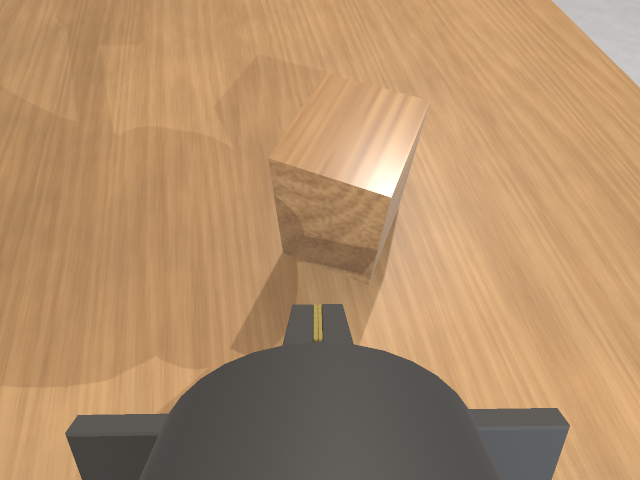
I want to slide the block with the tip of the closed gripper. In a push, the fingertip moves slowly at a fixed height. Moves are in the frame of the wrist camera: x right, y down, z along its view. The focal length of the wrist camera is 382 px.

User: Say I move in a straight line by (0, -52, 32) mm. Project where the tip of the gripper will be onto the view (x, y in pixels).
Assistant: (318, 193)

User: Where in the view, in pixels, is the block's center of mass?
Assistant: (348, 185)

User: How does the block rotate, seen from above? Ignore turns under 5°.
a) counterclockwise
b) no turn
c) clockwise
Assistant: c
